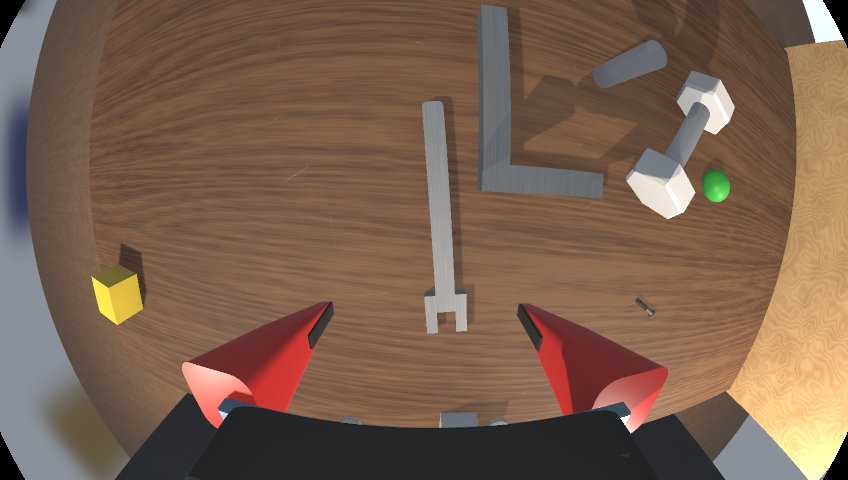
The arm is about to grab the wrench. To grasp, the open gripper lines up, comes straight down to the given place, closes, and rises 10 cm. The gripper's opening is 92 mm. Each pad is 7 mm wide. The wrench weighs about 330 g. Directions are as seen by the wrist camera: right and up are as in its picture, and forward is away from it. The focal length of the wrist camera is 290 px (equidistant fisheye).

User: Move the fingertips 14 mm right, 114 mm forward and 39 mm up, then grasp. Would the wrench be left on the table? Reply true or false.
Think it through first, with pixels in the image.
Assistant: Open fingertips: (387, 233) and (492, 235)
Their height above the table: 5 mm
Way in: clear.
The fingers overlap it by 5 mm from their tips.
Width at the pads: 17 mm
Once gripped, the pads press on it about 5° from head-on.
Weight: about 330 g
Center of mass: (441, 235), 1 mm horizontally from the middle of where it's gripped
The pads can hold that.
Answer: false
